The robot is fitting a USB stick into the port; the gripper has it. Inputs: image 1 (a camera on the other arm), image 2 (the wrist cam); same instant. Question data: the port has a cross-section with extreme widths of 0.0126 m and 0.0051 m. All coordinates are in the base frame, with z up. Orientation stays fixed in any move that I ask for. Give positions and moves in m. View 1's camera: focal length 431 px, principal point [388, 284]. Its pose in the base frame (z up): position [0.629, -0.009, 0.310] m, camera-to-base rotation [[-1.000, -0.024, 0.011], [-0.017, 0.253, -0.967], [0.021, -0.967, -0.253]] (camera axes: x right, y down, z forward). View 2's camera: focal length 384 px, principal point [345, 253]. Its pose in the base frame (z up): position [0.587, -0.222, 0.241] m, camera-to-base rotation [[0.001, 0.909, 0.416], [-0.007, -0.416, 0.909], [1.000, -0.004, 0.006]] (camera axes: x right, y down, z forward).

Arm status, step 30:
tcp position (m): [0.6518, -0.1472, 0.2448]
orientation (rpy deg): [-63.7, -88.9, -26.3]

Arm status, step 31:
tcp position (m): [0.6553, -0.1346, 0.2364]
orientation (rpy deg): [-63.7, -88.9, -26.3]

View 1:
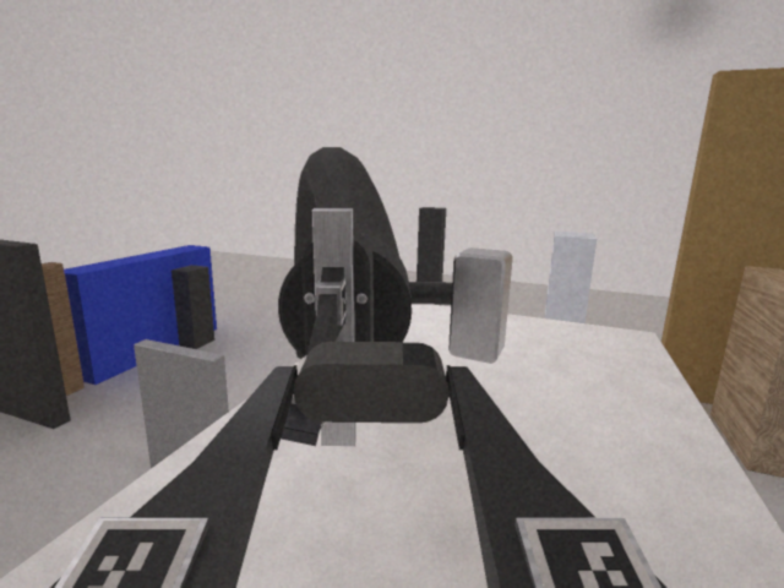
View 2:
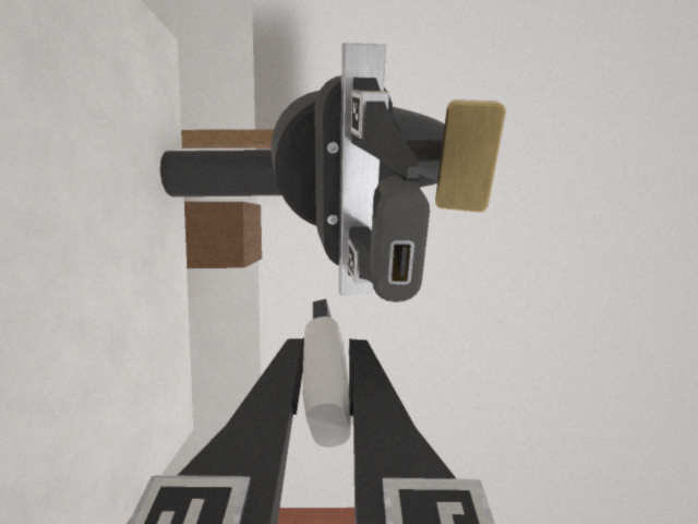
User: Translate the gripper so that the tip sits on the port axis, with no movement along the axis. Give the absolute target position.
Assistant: [0.6369, -0.1348, 0.2600]
